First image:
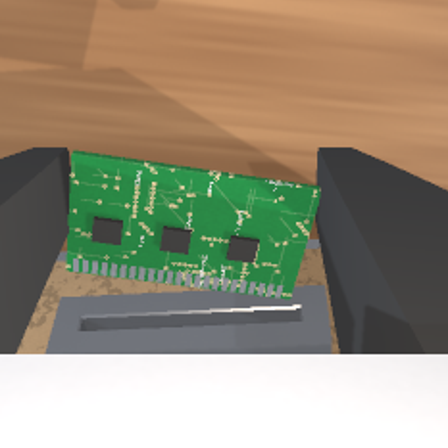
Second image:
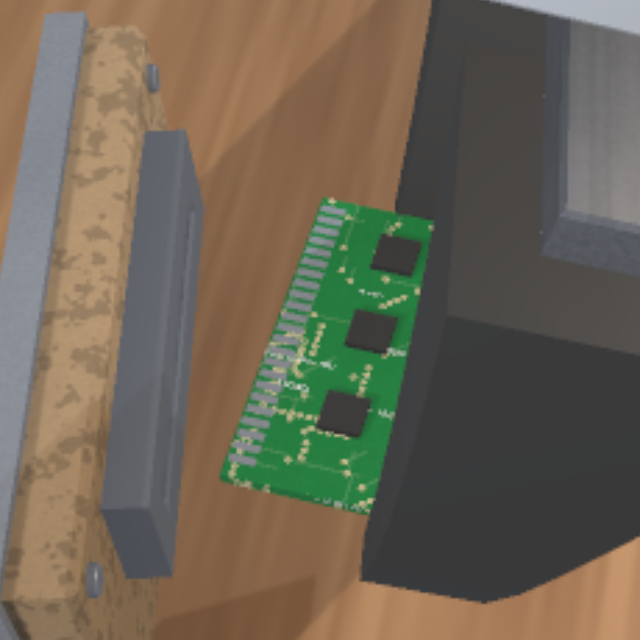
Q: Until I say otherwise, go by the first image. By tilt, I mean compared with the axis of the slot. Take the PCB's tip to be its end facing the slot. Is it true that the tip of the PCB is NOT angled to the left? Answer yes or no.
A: no

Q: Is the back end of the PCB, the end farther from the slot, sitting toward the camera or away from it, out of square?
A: Away from it

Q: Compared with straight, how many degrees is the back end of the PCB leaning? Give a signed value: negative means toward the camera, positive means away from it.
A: +3°

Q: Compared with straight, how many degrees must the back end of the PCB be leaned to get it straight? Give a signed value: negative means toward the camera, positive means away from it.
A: -3°
